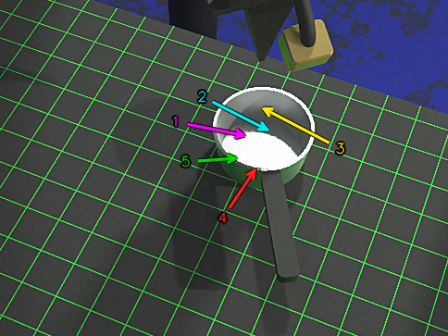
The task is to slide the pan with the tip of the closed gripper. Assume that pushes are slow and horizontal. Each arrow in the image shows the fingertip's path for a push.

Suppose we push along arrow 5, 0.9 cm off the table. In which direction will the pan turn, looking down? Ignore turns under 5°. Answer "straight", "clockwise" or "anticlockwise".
straight
